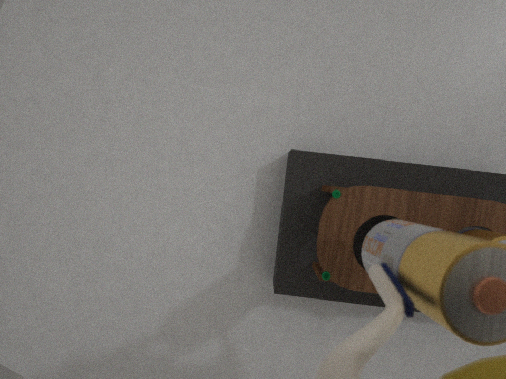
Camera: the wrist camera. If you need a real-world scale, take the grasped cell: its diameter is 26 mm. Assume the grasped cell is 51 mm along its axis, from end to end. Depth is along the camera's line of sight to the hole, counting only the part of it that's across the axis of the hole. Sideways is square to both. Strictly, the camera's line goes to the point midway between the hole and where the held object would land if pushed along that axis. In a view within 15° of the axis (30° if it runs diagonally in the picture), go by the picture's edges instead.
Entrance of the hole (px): (384, 245)
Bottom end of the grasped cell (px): (393, 252)
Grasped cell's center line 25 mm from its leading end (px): (430, 268)
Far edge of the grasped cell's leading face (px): (421, 267)
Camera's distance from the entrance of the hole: 17.1 cm
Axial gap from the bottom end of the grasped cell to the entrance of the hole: 23.5 mm
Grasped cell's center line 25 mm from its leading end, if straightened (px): (423, 268)
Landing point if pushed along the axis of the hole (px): (374, 241)

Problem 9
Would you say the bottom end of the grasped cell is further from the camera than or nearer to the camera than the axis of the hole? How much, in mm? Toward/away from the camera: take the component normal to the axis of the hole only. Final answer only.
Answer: 4.9 mm nearer

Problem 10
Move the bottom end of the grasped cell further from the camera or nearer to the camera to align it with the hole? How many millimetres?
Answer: 4.9 mm further

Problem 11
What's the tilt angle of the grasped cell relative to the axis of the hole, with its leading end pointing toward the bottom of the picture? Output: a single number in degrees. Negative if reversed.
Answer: 3

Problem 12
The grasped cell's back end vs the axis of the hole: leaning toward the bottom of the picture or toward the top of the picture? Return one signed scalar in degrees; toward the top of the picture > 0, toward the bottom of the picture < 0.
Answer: 3

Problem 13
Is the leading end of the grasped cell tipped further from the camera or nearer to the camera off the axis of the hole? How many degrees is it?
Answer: 5 degrees nearer

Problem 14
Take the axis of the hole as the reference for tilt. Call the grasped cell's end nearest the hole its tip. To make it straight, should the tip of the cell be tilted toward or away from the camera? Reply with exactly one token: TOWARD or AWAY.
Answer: AWAY
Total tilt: 6 degrees
